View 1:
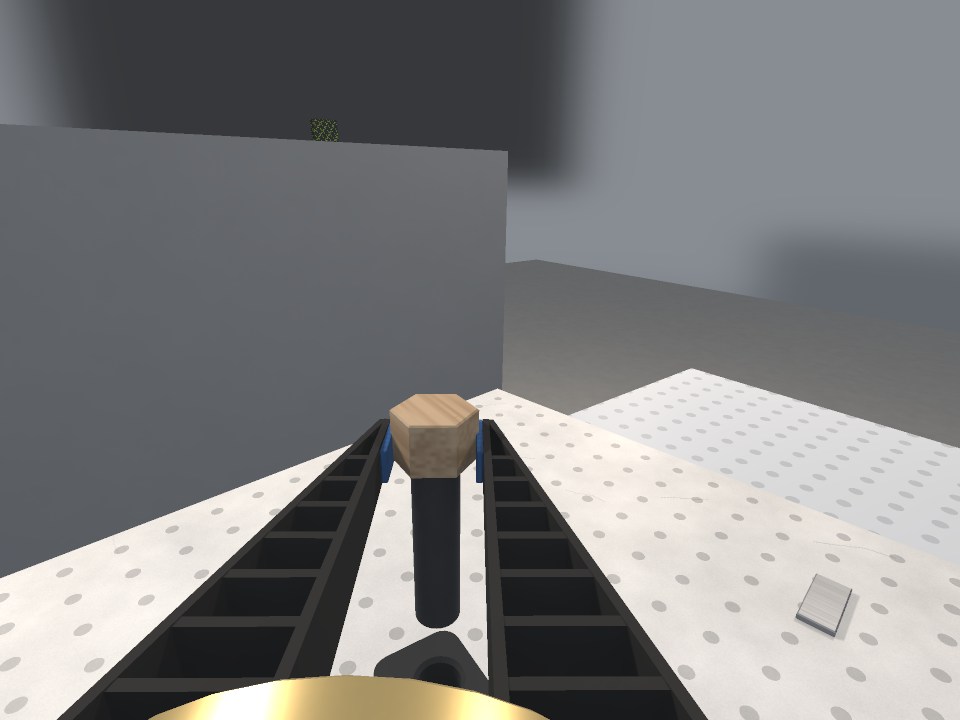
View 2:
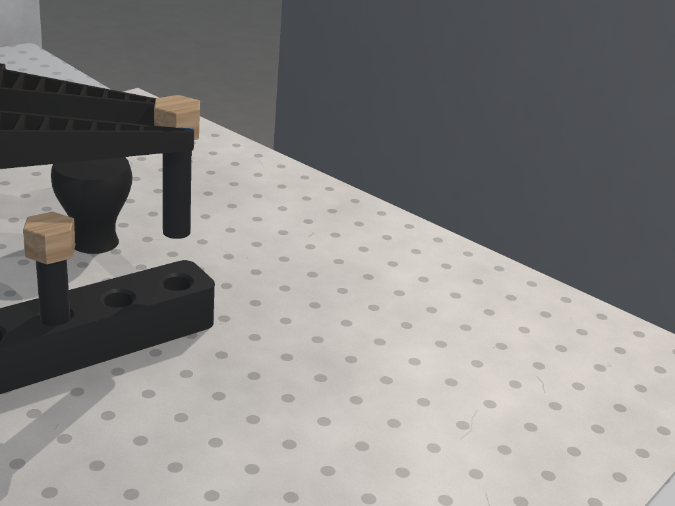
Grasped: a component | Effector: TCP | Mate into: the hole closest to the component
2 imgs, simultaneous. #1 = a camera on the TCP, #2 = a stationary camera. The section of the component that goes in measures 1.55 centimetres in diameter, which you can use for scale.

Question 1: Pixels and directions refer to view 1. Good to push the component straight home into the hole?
Yes. It's lined up and straight, so guide it straight in.
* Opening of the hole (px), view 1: (439, 679)
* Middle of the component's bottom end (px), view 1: (437, 610)
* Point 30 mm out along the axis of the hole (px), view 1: (438, 615)
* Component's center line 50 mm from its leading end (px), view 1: (435, 485)
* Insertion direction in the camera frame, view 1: [-0.01, 0.94, 0.33]
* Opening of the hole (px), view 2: (177, 281)
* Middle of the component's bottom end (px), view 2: (176, 232)
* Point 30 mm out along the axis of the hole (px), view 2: (177, 236)
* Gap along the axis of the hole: 32.7 mm
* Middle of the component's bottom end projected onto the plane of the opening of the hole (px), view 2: (176, 281)
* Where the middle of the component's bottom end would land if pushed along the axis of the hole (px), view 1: (439, 680)
